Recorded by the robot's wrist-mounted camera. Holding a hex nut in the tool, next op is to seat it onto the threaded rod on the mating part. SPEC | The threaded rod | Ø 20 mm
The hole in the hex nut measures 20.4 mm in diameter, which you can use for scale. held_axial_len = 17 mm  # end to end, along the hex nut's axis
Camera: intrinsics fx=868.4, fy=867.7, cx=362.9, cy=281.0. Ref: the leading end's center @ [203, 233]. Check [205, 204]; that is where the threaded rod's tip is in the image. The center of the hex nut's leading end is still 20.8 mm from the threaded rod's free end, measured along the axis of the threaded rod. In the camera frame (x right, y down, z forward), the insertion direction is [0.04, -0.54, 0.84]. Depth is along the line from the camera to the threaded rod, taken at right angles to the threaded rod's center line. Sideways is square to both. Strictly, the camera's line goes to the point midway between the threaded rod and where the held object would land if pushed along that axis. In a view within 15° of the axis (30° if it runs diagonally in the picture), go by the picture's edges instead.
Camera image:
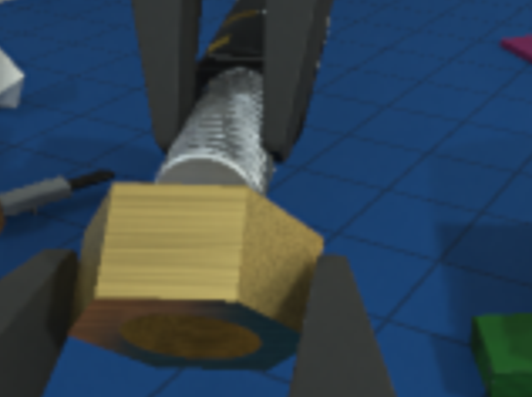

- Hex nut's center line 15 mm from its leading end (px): [192, 325]
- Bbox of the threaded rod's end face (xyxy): [154, 157, 256, 247]
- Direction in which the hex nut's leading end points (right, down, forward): [0.04, -0.92, 0.38]
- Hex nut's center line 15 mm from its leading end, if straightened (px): [182, 286]
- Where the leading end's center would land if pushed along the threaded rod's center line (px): [226, 174]
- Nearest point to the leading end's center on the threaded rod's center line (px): [180, 265]

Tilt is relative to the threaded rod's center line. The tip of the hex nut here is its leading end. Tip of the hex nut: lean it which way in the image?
Right

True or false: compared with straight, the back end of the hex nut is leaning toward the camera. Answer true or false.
false

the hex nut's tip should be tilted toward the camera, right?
no

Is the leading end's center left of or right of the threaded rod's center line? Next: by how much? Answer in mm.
Right, 1.4 mm

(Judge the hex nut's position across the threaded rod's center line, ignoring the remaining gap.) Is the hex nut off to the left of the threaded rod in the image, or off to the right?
It's off to the right.

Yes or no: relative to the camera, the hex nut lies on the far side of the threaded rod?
No

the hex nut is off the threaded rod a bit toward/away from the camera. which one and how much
toward, 7.1 mm
